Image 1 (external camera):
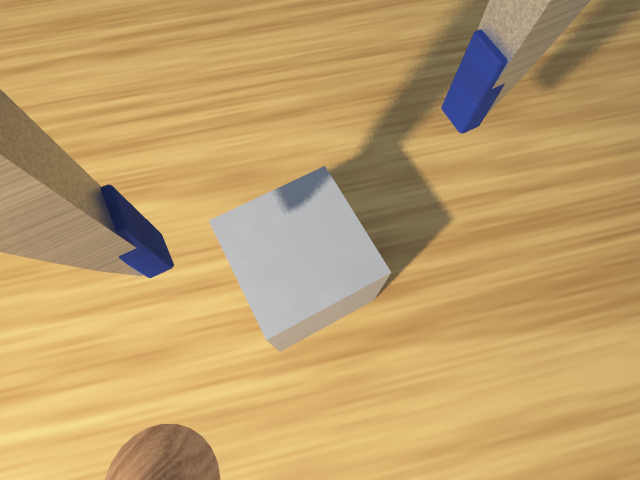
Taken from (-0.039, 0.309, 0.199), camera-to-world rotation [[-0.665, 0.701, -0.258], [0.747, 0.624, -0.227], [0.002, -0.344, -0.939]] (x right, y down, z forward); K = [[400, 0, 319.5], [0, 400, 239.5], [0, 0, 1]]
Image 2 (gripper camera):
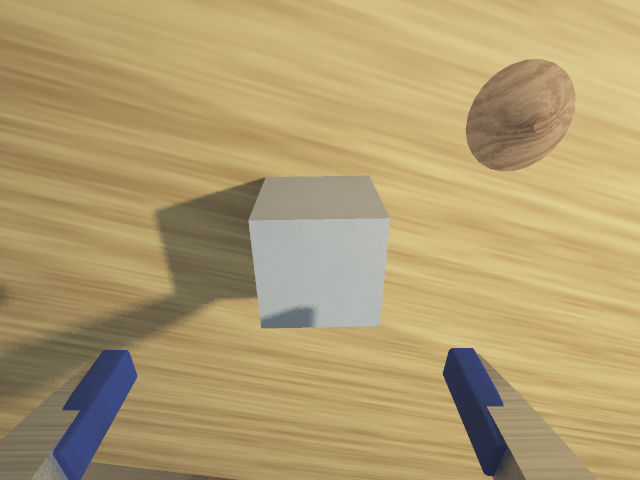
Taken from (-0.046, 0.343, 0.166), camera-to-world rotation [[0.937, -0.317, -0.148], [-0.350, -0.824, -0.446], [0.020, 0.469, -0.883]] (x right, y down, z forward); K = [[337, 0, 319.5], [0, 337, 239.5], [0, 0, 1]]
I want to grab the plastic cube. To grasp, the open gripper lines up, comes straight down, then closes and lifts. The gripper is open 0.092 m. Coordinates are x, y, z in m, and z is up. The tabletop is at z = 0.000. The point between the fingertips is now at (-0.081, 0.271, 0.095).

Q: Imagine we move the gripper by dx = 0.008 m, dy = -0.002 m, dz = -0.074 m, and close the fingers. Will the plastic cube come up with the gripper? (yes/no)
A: yes

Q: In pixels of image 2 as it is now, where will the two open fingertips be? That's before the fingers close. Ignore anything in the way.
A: (222, 241) and (410, 241)

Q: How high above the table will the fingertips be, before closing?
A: 0.021 m
